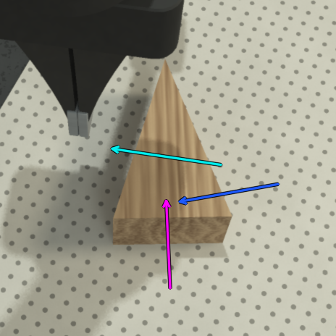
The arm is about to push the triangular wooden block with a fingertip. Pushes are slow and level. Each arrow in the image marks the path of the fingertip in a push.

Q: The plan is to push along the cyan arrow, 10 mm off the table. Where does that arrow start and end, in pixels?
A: From (220, 164) to (112, 148)

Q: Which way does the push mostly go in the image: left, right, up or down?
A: left

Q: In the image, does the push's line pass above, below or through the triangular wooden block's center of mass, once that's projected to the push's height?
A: Above it

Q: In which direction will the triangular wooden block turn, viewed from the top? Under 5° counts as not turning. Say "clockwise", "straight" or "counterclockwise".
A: counterclockwise
